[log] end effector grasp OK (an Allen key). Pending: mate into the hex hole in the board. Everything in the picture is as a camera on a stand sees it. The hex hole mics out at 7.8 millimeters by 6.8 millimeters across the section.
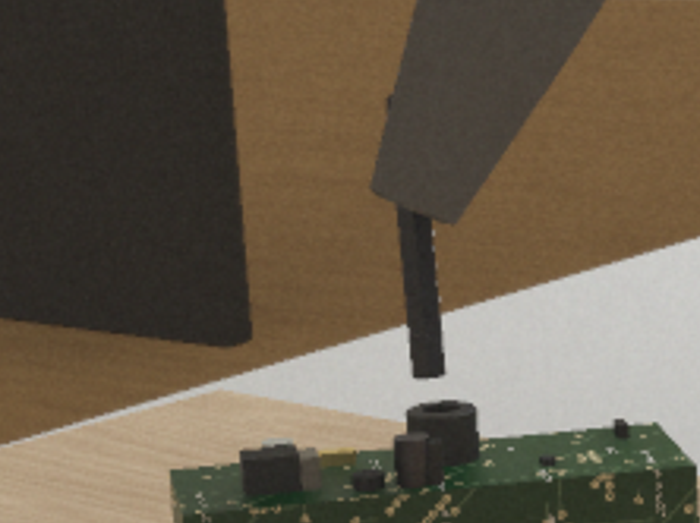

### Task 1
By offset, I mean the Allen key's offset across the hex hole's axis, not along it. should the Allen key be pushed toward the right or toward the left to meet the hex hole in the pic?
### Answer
toward the right
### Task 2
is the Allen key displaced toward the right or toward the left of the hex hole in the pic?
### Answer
toward the left
